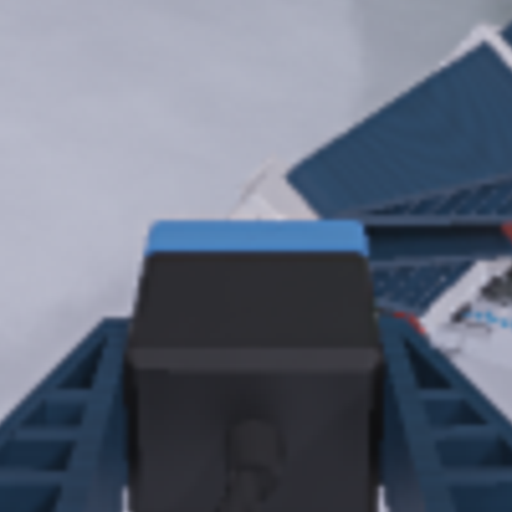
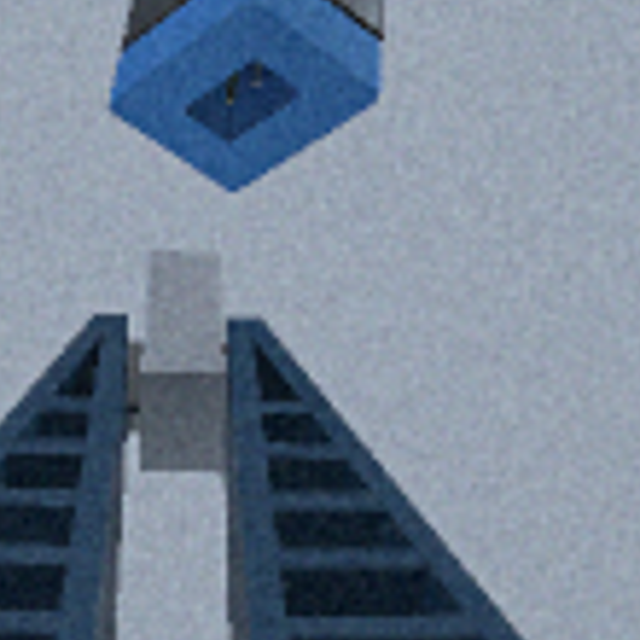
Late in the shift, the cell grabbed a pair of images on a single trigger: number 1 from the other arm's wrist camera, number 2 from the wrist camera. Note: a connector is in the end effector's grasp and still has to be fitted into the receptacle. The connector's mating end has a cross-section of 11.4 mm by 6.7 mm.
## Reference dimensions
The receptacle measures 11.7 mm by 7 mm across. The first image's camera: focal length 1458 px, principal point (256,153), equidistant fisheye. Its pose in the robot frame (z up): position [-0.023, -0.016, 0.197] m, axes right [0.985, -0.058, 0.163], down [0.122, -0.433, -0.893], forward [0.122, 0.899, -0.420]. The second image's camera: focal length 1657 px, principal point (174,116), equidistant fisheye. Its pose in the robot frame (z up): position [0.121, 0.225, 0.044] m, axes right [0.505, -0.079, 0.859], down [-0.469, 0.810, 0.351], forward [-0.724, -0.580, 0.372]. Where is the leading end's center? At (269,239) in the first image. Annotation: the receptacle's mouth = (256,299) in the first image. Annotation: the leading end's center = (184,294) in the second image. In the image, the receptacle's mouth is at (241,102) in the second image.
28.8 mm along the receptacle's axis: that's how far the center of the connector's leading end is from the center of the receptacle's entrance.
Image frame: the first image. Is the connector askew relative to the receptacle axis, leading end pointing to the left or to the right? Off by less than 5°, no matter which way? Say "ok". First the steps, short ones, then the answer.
Leading end at (269,239)
10 mm back along its center line: (283,213)
If it were straight, that would be at (269,211)
The difference has a component of 14.0 px to the right
At about 7.3 px/mm, that's 14.0 / 7.3 = 1.9 mm
Its back end leans asin(1.9 / 10) = 11° that way, so its leading end points to the left
Answer: left
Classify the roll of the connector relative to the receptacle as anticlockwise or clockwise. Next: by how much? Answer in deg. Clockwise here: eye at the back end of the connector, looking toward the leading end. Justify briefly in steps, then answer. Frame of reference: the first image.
Across its leading end, its midline runs from (236,210) to (301,268)
Matched to the receptacle, that would run from (226,236) to (312,242)
So it's rolled about 41° anticlockwise
Answer: anticlockwise, 41°
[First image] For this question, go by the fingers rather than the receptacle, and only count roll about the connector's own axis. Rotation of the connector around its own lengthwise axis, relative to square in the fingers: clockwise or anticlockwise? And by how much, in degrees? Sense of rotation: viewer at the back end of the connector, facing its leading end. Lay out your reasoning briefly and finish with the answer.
Across its leading end, its midline runs from (236,210) to (301,268)
Square in the fingers, that would run from (236,210) to (301,268)
So it's rolled about 0°
Answer: 0°
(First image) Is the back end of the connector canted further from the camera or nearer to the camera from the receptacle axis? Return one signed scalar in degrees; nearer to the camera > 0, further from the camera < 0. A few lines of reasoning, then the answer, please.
Leading end at (269,239)
10 mm back along its center line: (283,213)
If it were straight, that would be at (269,211)
The difference has a component of 0.8 px further from the camera
At about 6.81 px/mm, that's 0.8 / 6.81 = 0.1 mm
Its back end leans asin(0.1 / 10) = 1° that way, so its leading end points nearer to the camera
Answer: -1
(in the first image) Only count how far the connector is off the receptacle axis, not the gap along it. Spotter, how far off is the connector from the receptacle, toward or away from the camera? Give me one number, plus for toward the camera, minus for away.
-4.5 mm
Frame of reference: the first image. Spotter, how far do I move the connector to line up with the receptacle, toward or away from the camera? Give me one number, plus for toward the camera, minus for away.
+4.5 mm
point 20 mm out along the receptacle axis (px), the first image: (257,232)
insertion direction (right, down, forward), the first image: [-0.01, 0.32, -0.95]
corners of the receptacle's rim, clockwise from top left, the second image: (180,110), (254,58), (304,93), (229,144)
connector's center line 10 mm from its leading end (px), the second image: (183,374)
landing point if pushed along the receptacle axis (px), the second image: (219,73)
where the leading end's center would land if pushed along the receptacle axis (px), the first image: (269,335)
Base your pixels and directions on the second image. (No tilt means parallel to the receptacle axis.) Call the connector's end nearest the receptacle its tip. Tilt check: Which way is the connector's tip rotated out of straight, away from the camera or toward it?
The tip is rotated 9° away from the camera.
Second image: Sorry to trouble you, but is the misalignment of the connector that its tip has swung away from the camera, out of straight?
Yes
